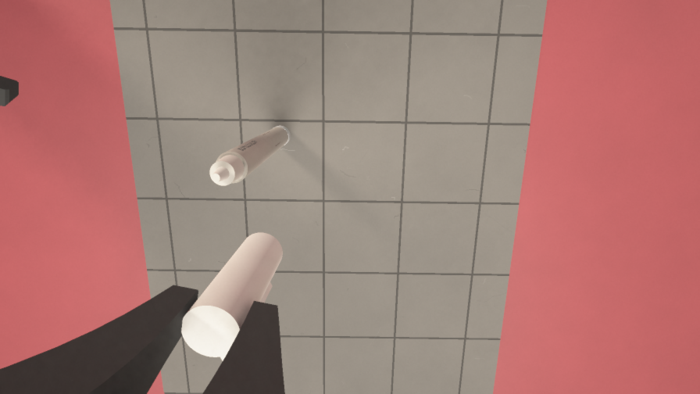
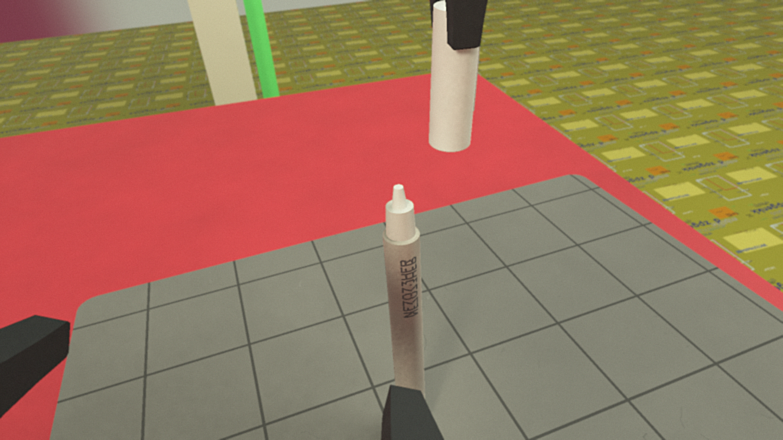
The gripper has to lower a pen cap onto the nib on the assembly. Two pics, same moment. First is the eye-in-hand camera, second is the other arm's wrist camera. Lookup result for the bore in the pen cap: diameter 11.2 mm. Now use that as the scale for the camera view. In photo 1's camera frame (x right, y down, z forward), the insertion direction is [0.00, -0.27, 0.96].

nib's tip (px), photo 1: (215, 177)
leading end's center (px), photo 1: (262, 251)
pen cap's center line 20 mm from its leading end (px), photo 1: (244, 279)
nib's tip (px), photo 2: (398, 186)
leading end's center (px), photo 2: (449, 142)
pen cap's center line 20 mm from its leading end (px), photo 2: (452, 86)
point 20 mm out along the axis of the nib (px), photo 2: (394, 127)
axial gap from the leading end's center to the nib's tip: 3.2 mm
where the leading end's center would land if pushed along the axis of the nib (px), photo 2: (449, 150)
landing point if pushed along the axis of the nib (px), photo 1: (264, 247)
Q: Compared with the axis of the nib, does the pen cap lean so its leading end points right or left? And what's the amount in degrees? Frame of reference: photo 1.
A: right, 3°
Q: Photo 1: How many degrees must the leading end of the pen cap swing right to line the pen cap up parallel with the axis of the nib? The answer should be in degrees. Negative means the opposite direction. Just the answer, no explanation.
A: -3
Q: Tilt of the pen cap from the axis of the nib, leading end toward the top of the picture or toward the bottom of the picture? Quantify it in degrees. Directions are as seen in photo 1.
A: up, 1°
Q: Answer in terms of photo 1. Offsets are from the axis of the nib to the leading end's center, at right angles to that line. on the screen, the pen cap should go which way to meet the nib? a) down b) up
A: b
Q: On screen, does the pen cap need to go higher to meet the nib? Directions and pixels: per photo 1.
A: Yes
